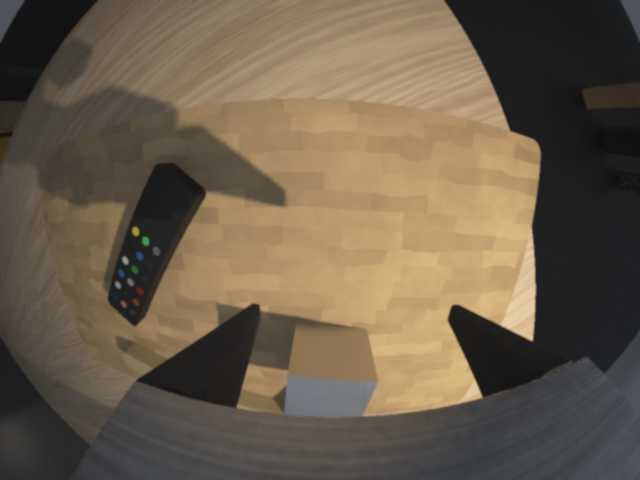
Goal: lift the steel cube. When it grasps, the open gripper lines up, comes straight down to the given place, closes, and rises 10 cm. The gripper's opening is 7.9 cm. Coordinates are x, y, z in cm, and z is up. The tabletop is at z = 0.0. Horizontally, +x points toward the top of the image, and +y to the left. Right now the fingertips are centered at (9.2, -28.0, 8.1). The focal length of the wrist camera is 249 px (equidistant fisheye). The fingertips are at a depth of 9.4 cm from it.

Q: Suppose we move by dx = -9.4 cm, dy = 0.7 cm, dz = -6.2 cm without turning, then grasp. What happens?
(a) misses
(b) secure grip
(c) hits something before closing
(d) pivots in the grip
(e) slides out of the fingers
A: b
